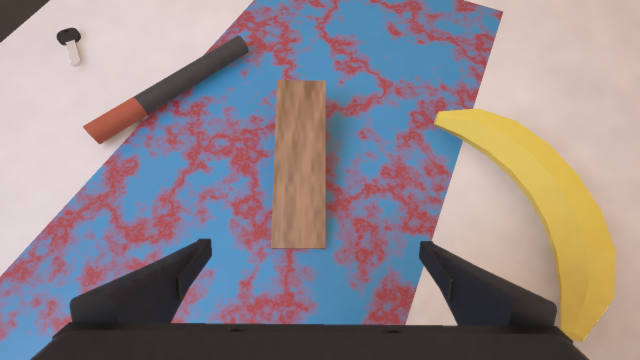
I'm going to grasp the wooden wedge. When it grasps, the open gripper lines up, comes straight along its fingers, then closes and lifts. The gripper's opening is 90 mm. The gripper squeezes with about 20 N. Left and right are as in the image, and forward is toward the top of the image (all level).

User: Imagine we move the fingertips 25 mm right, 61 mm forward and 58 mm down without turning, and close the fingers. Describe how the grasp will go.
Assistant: A finger hits the wooden wedge on the way in.
